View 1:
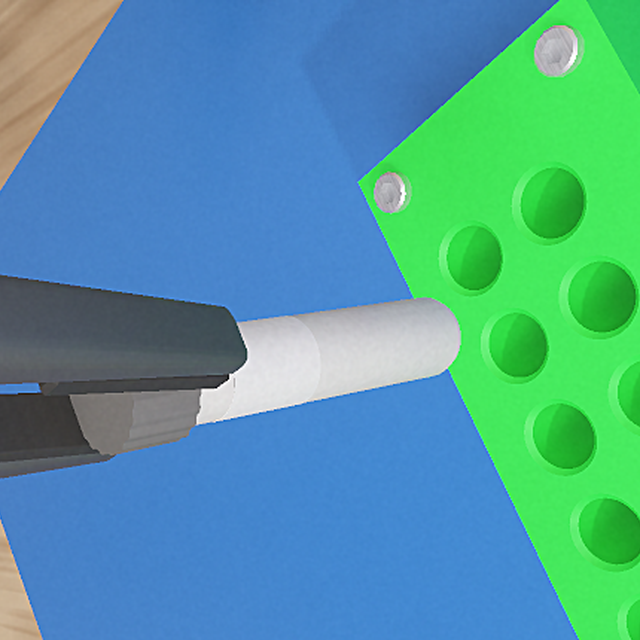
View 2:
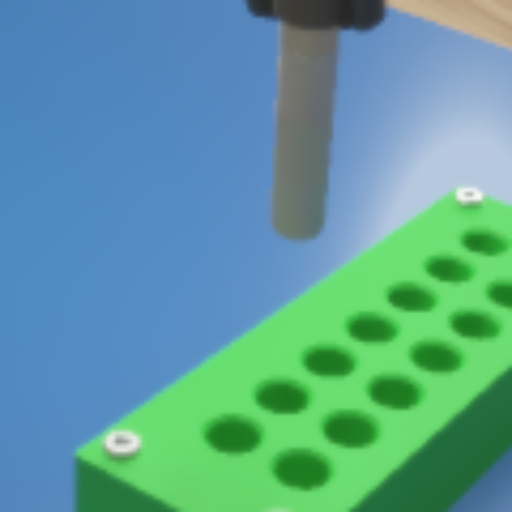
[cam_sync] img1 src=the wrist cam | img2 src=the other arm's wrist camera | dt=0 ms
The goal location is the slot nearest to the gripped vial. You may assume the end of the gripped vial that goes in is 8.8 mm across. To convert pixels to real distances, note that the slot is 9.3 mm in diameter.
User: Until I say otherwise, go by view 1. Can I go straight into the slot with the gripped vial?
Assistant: Yes. It's lined up and straight, so slide it straight in.

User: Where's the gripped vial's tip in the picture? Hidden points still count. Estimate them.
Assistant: [431, 336]

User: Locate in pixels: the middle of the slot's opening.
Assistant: [597, 297]

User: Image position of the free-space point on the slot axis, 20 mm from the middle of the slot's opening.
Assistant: [505, 318]

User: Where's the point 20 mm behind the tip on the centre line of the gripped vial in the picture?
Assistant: [298, 359]

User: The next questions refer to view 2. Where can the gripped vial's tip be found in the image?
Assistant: [297, 227]

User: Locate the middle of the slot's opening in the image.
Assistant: [283, 395]

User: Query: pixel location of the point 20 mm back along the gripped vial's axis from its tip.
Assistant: [304, 115]

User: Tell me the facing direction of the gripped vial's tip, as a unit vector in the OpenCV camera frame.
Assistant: [-0.07, 0.77, 0.63]

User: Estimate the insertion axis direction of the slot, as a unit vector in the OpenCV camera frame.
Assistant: [-0.09, 0.79, 0.60]

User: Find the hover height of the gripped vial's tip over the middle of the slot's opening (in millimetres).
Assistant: 34 mm

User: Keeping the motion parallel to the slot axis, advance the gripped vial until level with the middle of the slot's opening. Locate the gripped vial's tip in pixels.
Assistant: [284, 395]

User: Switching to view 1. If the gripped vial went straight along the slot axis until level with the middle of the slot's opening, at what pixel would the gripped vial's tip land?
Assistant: [596, 298]

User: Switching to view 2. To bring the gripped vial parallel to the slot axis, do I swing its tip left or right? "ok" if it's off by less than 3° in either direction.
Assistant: ok

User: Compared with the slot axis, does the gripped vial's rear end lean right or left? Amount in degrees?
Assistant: left, 1°
